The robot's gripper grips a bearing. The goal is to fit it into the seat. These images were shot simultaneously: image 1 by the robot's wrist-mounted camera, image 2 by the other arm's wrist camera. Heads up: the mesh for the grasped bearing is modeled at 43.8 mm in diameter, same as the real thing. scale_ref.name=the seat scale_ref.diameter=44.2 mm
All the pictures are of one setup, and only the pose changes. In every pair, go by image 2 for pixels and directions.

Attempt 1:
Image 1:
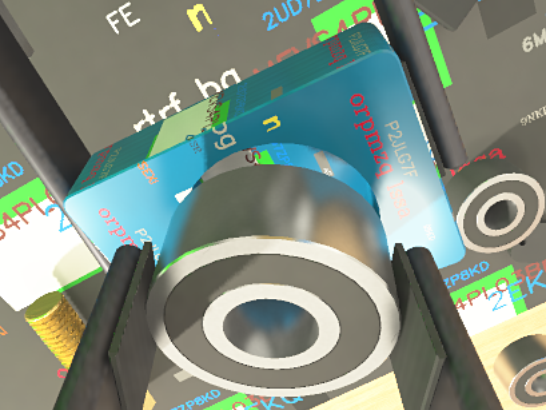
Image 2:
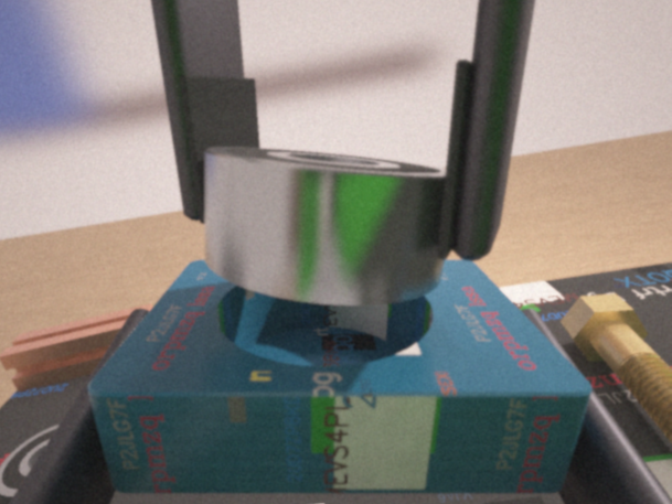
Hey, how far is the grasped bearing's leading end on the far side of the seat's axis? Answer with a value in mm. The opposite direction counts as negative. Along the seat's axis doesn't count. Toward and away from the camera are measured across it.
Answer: -3.3
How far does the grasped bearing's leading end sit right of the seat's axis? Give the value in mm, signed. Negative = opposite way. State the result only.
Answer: -0.2
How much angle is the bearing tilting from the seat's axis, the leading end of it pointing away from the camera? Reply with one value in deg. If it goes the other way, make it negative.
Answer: -3
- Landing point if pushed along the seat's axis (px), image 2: x=323, y=310

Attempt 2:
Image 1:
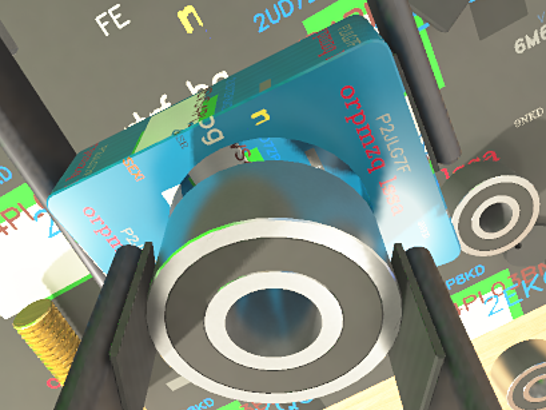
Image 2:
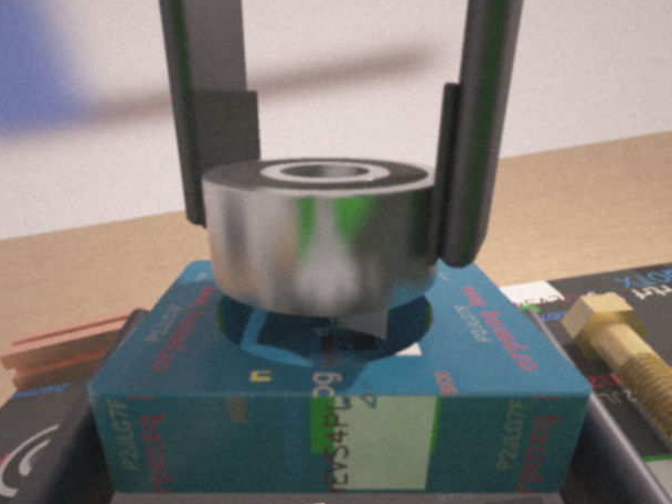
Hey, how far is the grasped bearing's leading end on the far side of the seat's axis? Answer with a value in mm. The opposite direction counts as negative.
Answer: 0.0
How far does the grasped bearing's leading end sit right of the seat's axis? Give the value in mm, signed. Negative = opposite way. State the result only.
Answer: 0.0
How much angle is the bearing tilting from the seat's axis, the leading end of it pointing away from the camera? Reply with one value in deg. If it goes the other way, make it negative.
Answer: 0
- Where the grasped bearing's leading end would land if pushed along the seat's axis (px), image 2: x=324, y=303

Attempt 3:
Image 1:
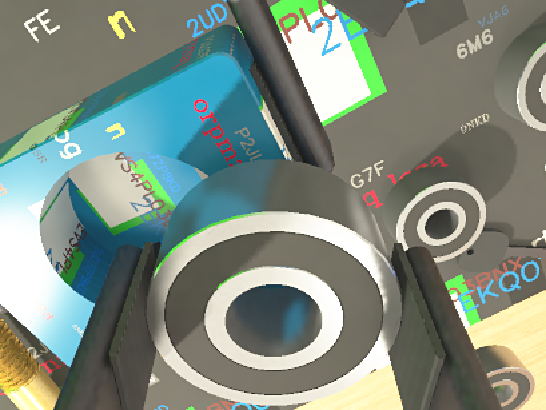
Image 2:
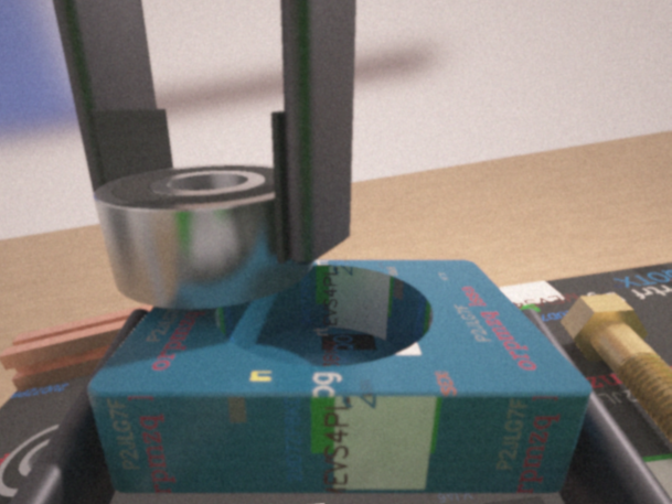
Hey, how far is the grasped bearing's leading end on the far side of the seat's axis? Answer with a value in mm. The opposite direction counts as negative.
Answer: +14.4
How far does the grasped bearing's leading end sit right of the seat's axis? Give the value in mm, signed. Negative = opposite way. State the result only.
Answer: -22.3
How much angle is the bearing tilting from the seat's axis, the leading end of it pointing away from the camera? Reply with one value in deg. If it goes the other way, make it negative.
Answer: +2
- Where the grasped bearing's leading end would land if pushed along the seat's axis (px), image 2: x=221, y=281
